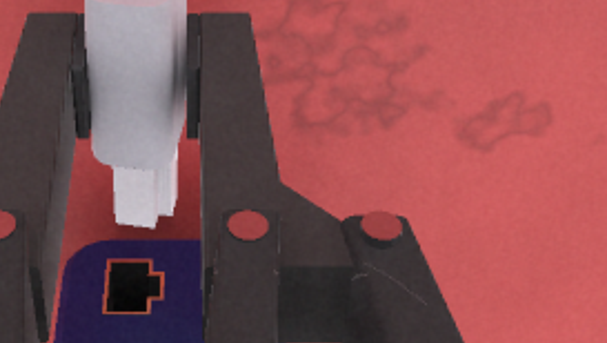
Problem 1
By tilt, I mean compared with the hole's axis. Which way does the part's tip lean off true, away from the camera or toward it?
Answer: Away
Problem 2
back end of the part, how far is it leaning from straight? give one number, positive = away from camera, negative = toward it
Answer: -2°
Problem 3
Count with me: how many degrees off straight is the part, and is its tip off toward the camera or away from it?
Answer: 2 degrees, away from the camera.
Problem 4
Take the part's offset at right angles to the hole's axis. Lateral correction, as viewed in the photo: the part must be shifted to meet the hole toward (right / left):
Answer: Left
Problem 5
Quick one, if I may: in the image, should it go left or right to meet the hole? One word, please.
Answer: left
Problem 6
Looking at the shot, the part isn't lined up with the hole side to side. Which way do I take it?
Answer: Left
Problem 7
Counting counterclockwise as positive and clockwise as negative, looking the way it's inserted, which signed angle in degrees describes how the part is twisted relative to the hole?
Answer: -10°
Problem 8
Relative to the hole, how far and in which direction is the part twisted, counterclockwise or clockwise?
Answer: It's twisted 10° clockwise.
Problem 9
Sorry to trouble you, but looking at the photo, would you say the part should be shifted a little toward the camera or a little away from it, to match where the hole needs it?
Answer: toward
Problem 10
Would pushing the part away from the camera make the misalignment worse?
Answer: Yes
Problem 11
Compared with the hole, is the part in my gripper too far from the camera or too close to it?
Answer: It's too far from the camera.
